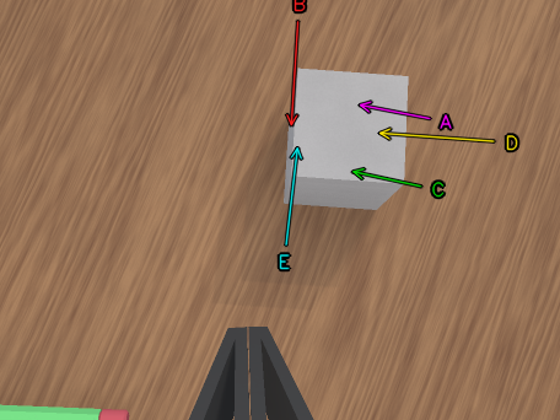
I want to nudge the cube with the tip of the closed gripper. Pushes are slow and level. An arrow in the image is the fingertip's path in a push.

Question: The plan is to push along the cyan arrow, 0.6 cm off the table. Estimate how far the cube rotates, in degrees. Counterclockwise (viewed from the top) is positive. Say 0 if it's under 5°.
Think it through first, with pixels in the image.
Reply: The push goes from (286, 245) to (297, 148).
In the image, it goes mostly up.
The center of mass is at (340, 145). Projected to the push's height, it's at (334, 157).
The push's line passes left of the center of mass.
Pushing up, left of the center of mass, turns it clockwise.
Answer: -39
